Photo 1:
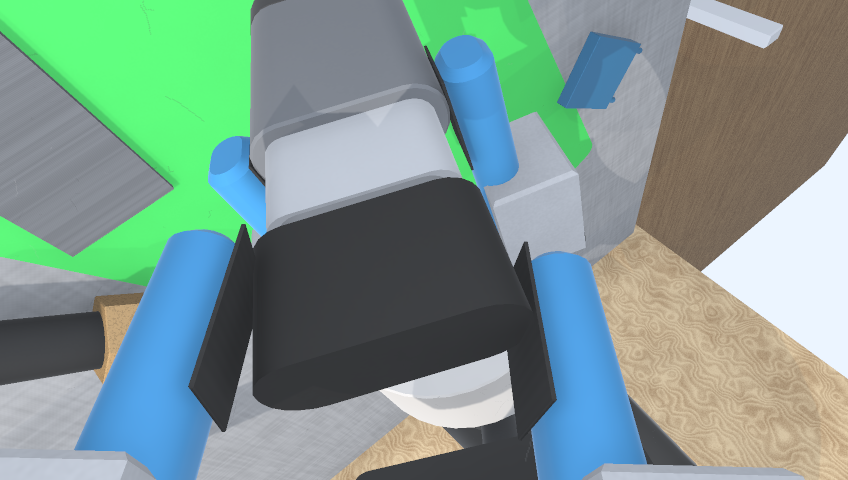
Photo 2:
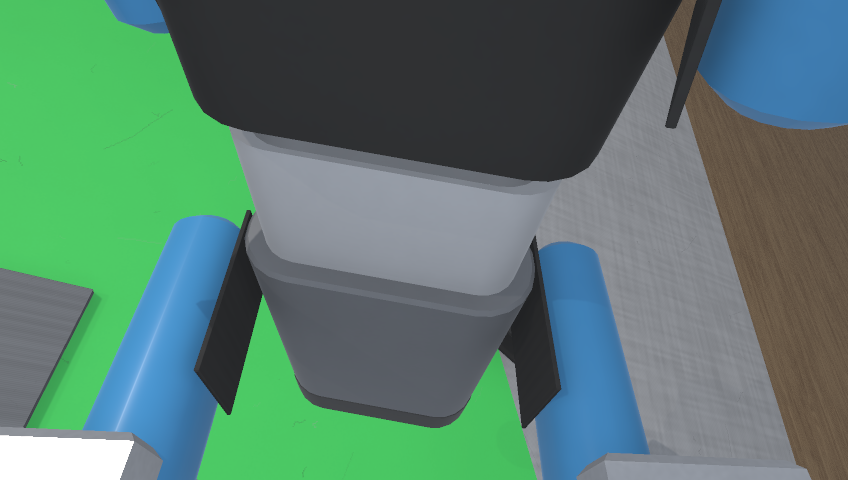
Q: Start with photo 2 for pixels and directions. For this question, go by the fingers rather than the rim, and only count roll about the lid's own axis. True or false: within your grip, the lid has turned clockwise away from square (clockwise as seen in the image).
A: False
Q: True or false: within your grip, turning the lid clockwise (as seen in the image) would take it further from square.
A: False
